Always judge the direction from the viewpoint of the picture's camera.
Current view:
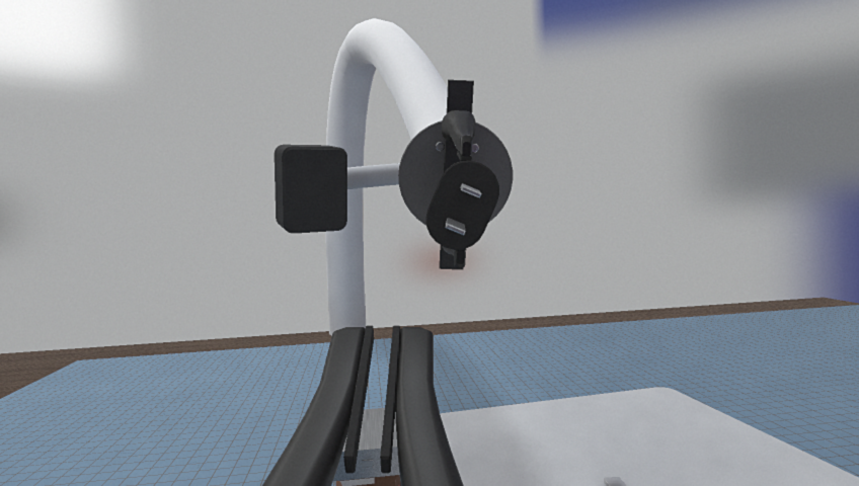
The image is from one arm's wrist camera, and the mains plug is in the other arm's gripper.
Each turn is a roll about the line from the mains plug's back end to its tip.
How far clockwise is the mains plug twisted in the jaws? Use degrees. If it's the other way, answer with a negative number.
+20
